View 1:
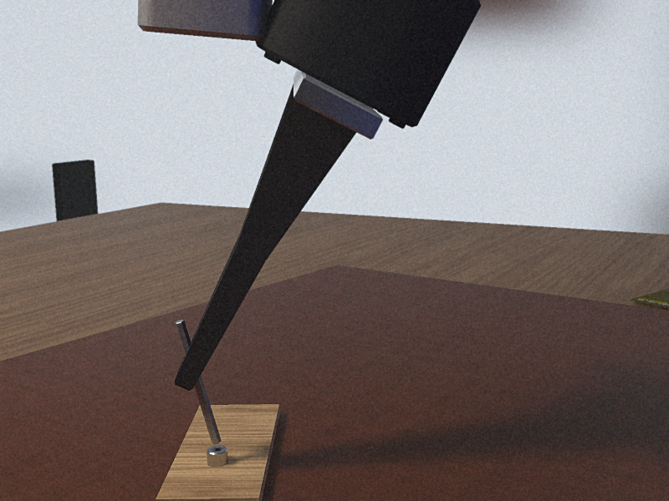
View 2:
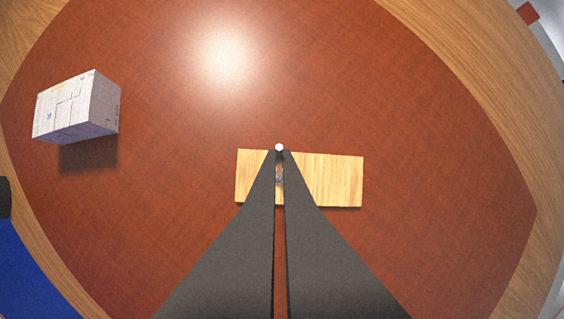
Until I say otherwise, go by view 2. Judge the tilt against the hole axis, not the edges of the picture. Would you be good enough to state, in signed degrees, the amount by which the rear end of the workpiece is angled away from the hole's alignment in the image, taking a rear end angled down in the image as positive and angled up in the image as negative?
-13°

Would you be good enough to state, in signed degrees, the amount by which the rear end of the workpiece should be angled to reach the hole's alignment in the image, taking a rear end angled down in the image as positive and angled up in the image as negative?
+13°

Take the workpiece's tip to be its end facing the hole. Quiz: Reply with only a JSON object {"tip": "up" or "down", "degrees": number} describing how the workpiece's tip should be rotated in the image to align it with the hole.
{"tip": "up", "degrees": 13}

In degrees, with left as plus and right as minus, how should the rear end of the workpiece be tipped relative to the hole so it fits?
-3°

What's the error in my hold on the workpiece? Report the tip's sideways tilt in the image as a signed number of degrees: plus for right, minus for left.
3°
